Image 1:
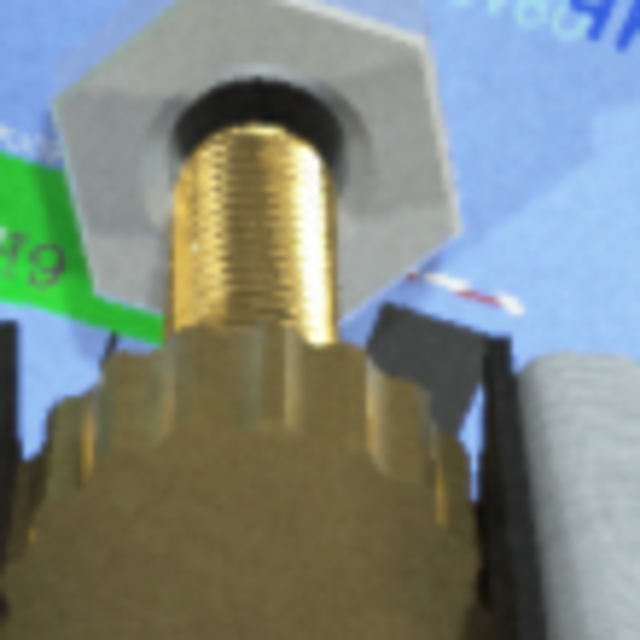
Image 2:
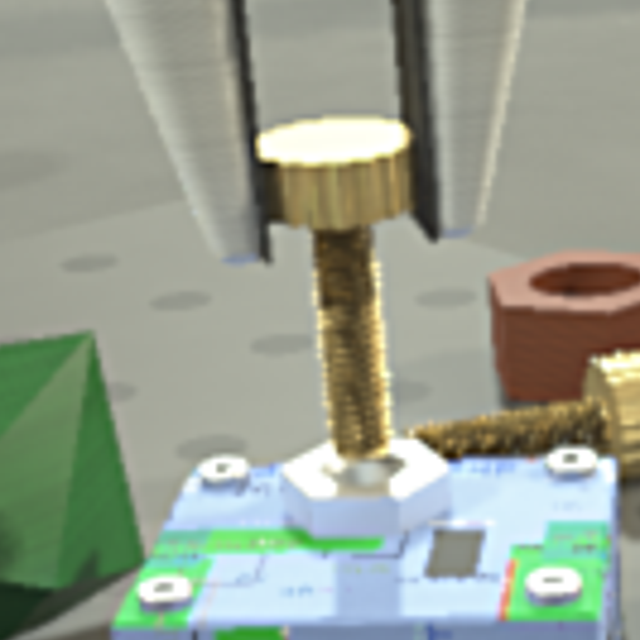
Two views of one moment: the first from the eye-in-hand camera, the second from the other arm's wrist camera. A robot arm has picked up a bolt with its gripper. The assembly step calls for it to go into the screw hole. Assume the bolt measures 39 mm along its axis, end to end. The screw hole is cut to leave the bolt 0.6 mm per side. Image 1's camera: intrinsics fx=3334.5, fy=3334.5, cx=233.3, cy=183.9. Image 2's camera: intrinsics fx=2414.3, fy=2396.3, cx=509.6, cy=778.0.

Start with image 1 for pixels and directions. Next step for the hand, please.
It's lined up and straight, so slide it straight in.
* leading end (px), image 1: [254, 195]
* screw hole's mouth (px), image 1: [257, 172]
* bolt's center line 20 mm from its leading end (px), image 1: [249, 396]
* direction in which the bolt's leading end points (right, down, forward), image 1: [0.02, -0.43, 0.90]
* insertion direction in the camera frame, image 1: [0.02, -0.43, 0.90]
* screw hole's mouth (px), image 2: [363, 467]
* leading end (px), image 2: [361, 449]
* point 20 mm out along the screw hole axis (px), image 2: [349, 315]
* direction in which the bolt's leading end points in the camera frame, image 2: [0.06, 0.87, 0.48]
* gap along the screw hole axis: 2.4 mm
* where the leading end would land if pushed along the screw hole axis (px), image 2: [363, 467]
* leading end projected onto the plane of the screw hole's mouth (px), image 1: [255, 174]
